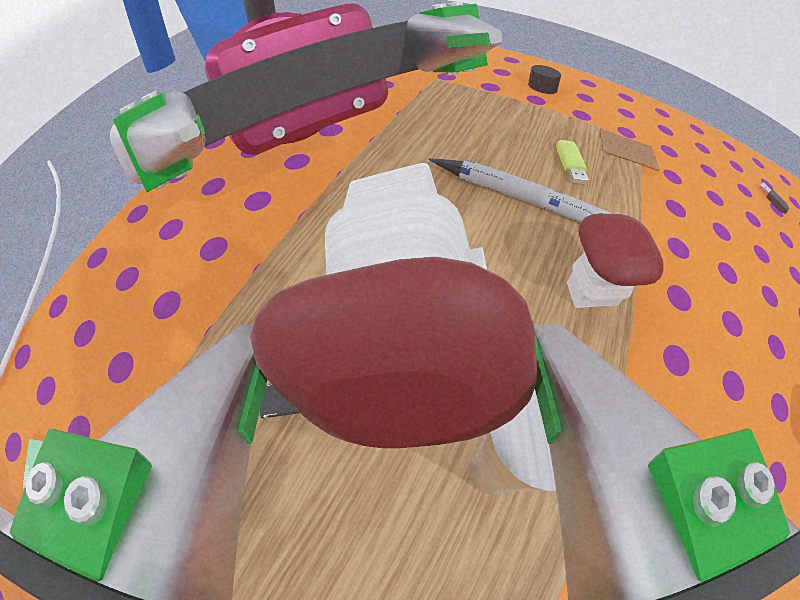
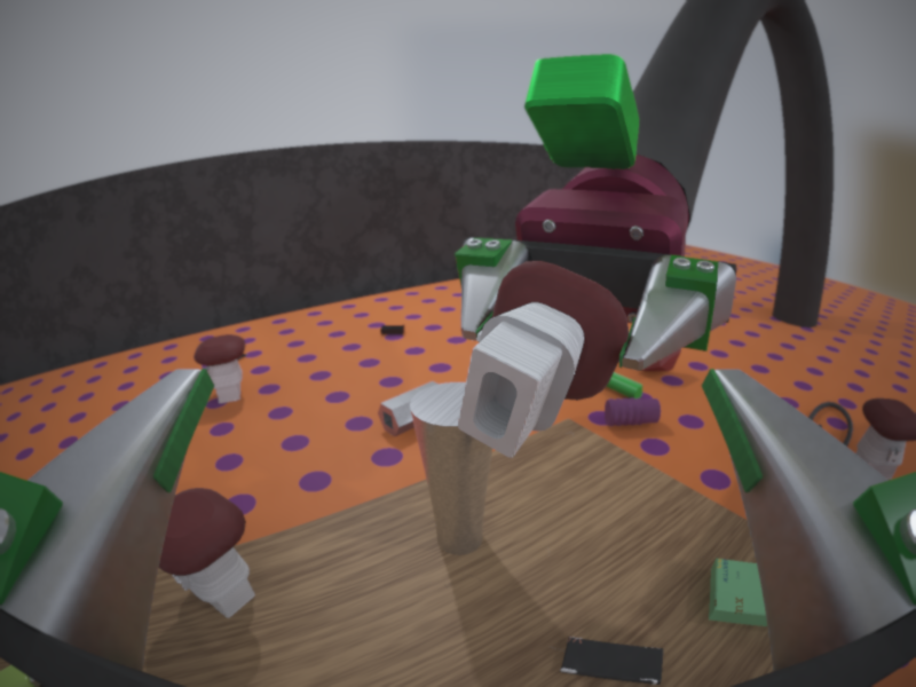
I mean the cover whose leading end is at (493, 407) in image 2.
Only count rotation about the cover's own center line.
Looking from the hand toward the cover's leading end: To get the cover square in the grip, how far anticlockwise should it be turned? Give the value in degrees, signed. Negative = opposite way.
-17
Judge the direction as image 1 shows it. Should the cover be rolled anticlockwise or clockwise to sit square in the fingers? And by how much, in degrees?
17° clockwise
